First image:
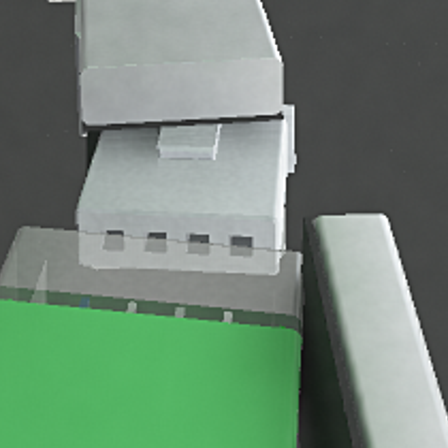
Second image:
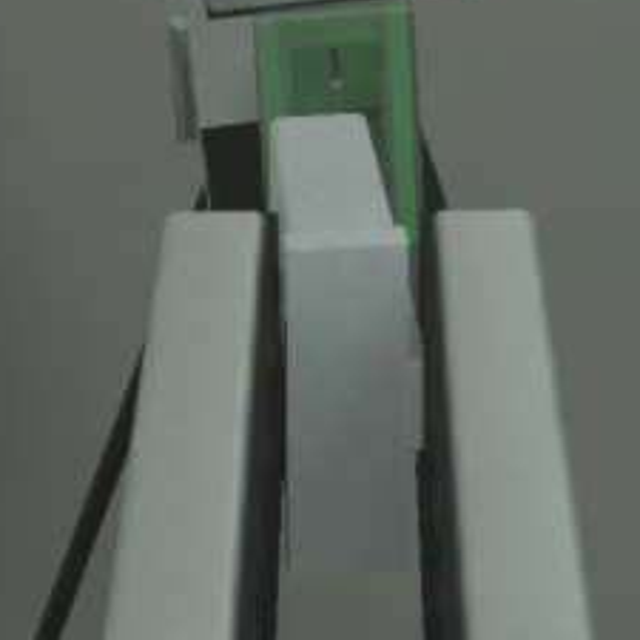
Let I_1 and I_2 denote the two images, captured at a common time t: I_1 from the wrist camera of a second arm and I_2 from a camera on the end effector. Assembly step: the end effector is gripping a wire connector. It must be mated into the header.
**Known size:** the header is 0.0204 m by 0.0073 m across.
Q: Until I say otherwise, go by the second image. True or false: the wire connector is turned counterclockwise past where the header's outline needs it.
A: False
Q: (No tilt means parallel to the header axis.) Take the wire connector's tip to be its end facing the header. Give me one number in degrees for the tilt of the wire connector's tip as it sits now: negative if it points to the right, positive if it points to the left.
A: +3°
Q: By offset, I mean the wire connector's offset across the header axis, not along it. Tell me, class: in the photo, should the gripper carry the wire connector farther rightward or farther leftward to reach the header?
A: It should carry it farther rightward.
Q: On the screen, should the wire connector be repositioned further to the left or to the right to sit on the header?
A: It should be repositioned further to the right.
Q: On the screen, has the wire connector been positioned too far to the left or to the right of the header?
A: It has been positioned too far to the left.
